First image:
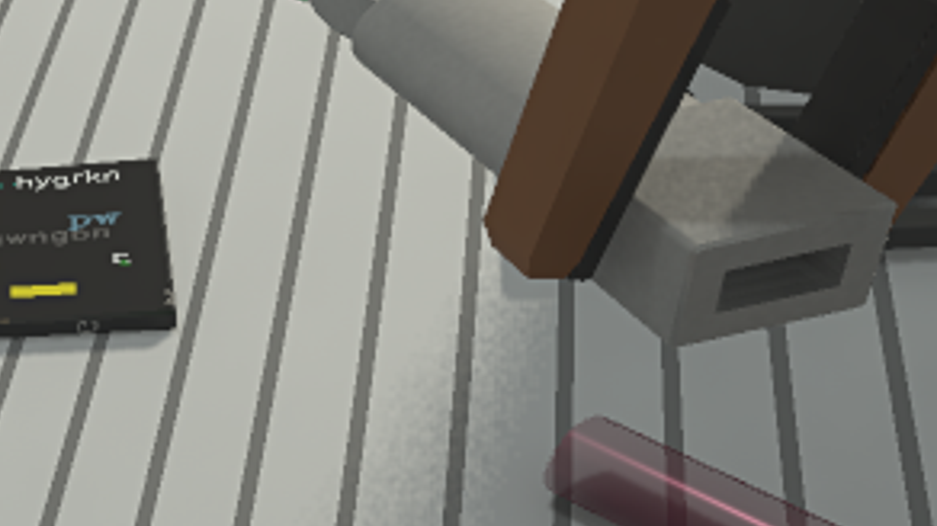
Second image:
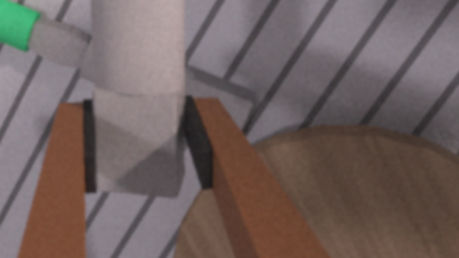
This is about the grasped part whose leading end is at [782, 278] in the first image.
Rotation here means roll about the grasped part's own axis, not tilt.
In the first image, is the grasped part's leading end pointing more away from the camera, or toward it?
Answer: Toward
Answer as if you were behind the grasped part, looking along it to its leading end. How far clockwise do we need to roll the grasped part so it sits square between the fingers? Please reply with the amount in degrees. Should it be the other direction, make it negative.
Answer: -16
